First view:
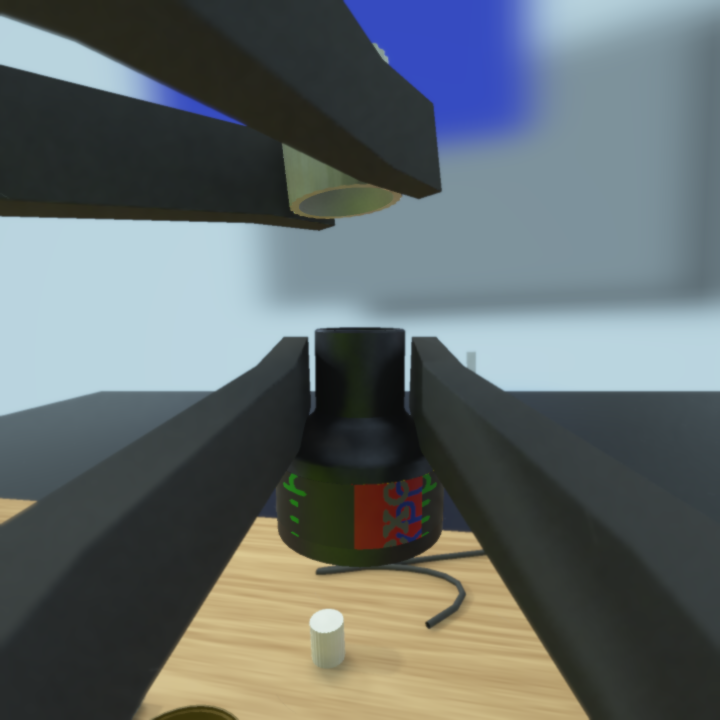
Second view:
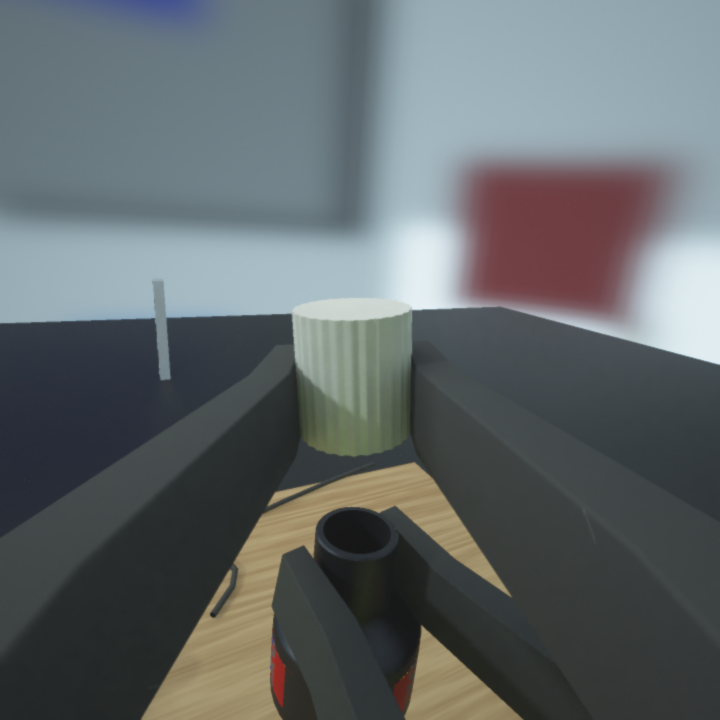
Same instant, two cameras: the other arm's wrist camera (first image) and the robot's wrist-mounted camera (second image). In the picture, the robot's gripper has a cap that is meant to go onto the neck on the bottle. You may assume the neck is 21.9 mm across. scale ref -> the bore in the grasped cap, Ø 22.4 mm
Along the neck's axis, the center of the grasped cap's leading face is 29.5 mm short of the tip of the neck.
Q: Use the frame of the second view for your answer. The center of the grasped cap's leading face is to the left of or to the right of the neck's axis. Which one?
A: Left

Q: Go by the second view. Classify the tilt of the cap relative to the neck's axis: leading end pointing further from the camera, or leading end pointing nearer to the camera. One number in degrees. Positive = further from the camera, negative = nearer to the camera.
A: 2

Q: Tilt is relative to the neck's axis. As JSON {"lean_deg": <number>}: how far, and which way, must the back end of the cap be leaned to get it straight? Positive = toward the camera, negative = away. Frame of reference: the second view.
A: {"lean_deg": -2}

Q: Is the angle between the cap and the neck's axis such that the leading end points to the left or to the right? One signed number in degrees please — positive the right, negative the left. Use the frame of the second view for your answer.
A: 7

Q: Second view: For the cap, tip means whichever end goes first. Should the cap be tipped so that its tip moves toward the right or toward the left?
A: Its tip should move toward the left.

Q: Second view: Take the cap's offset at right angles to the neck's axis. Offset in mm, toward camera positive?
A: 1.4 mm

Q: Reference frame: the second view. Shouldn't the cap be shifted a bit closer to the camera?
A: No
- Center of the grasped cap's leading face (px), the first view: (346, 203)
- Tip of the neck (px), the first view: (359, 328)
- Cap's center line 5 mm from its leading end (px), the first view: (343, 181)
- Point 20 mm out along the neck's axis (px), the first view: (359, 243)
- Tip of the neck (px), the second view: (357, 530)
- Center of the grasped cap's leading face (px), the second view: (355, 428)
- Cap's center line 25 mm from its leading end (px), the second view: (352, 328)
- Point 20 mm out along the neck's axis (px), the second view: (364, 462)
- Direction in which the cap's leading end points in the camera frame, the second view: [0.02, 0.95, 0.30]
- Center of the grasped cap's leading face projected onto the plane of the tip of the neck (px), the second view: (345, 532)
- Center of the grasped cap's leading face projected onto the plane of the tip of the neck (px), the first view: (346, 328)

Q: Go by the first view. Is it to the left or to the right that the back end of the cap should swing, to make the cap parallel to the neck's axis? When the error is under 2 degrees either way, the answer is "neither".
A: Right
